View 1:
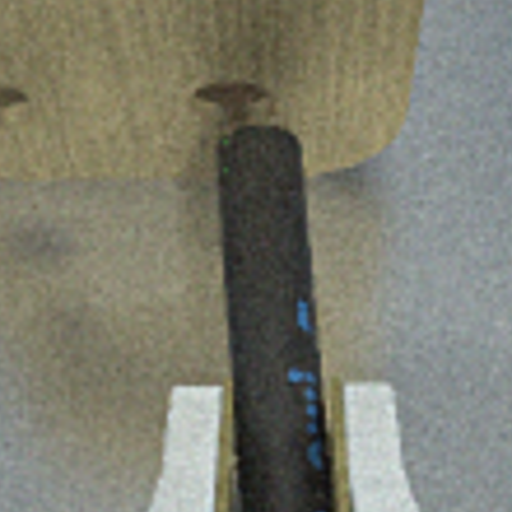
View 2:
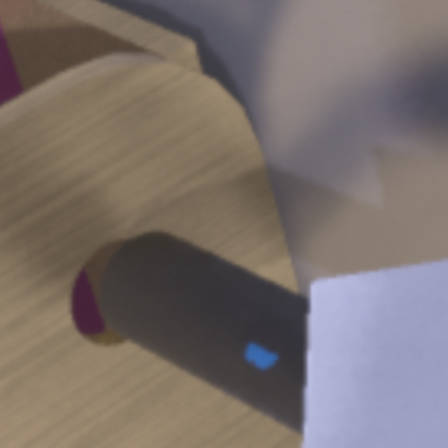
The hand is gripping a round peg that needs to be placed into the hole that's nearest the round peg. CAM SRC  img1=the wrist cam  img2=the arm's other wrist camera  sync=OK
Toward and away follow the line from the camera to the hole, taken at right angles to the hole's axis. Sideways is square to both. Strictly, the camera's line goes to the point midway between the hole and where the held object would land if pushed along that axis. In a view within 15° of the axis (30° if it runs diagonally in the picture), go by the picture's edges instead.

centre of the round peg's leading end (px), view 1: (258, 145)
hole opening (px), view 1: (232, 104)
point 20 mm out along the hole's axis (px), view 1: (232, 274)
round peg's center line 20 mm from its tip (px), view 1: (271, 315)
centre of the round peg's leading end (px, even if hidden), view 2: (145, 284)
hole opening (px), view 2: (118, 292)
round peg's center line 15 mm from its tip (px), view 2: (253, 339)
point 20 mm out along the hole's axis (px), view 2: (267, 377)
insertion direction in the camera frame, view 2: [-0.69, -0.35, 0.63]
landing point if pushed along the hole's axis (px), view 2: (111, 265)
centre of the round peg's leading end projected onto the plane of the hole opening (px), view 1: (258, 105)

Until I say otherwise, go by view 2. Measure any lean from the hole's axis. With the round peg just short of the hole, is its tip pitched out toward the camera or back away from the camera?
Back away from the camera

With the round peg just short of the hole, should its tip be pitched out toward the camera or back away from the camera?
Out toward the camera

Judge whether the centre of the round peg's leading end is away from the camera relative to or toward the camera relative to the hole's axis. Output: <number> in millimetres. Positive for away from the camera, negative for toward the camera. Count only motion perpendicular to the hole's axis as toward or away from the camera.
-2

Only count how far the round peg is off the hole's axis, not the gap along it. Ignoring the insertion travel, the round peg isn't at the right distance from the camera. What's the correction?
Move it farther from the camera.
